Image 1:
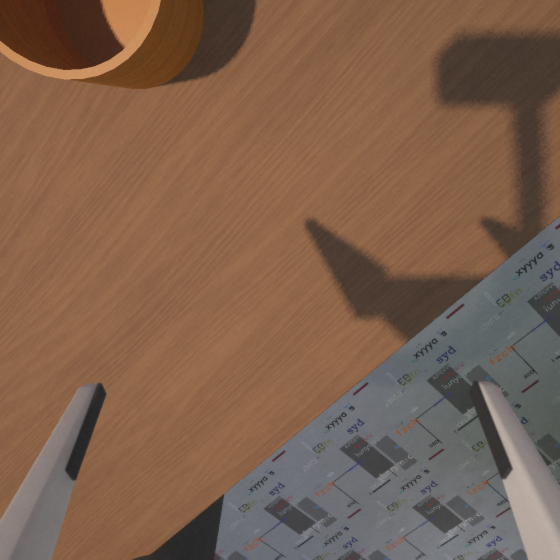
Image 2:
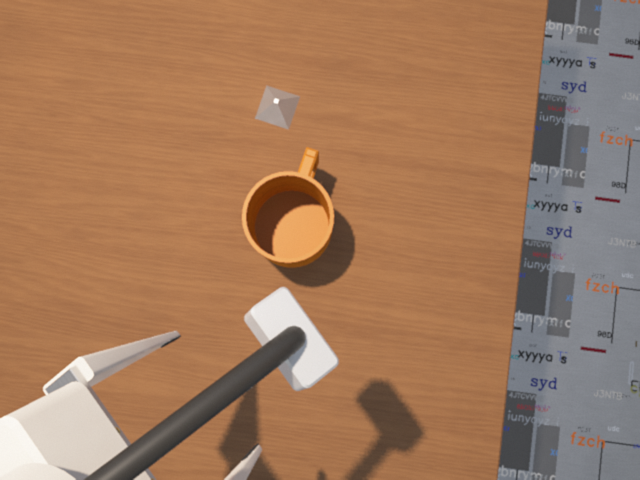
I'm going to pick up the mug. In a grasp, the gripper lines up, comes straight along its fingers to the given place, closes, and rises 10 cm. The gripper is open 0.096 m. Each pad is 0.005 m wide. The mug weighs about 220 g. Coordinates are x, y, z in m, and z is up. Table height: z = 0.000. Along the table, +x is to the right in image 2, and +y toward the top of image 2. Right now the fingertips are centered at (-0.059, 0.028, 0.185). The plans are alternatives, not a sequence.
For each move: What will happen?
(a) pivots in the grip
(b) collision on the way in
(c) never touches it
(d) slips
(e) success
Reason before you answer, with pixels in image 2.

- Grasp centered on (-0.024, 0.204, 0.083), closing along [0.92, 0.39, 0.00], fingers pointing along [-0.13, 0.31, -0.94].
Open fingertips: (227, 199) and (324, 159)
Their height above the table: 0.083 m
Way in: clear.
The fingers overlap it by 0.005 m from their tips.
They meet a corner or a slope.
That's too steep for friction to hold.
Answer: d

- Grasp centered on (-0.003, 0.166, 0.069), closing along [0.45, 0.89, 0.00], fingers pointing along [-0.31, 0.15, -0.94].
Open fingertips: (275, 269) and (322, 177)
Their height above the table: 0.069 m
Way in: clear.
The fingers overlap it by 0.020 m from their tips.
Width at the pads: 0.080 m
Once gripped, the pads press on it about 10° from head-on.
Weight: about 220 g
Center of mass: (292, 217)
The pads can hold that.
Answer: e
